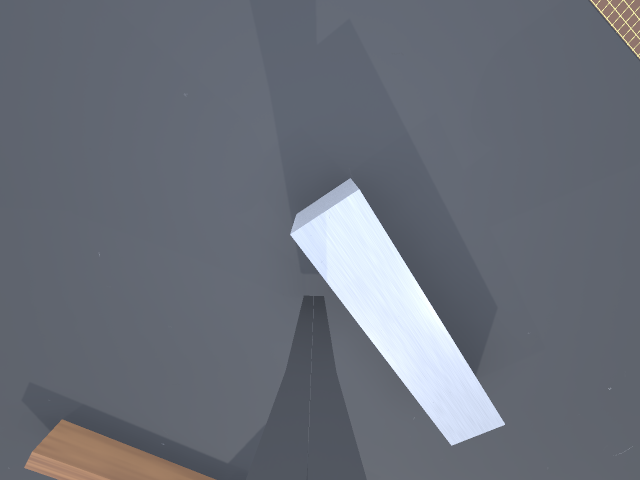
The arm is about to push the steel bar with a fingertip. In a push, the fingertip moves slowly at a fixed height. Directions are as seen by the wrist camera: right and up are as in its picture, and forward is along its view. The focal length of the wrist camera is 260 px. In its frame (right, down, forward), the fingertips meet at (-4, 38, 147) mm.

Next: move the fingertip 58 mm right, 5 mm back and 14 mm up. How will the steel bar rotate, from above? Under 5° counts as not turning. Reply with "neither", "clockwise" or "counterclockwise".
clockwise

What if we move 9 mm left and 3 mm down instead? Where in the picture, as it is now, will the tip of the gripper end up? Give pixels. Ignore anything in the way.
(297, 312)

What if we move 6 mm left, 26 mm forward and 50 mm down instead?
(305, 372)
